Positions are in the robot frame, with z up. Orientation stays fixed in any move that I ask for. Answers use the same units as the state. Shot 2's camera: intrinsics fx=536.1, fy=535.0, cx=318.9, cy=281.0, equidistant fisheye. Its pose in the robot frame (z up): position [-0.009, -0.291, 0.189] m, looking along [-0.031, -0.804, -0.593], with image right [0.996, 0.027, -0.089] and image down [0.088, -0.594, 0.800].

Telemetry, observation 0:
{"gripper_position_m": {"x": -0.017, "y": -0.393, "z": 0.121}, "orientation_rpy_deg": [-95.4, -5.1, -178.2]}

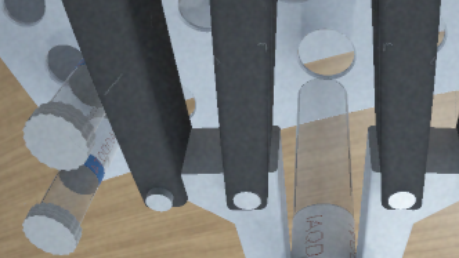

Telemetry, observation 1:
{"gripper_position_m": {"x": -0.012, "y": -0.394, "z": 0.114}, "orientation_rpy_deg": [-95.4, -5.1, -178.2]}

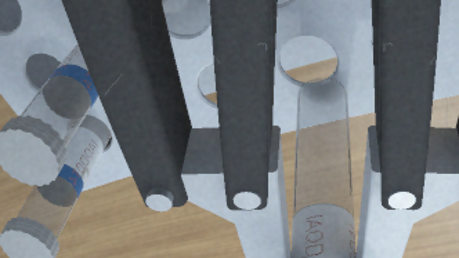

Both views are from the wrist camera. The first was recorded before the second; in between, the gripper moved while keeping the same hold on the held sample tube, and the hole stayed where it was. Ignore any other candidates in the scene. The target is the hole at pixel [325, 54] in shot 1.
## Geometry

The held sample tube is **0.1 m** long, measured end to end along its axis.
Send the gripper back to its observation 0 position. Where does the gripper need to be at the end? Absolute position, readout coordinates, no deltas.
{"x": -0.017, "y": -0.393, "z": 0.121}
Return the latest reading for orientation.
[-95.4, -5.1, -178.2]
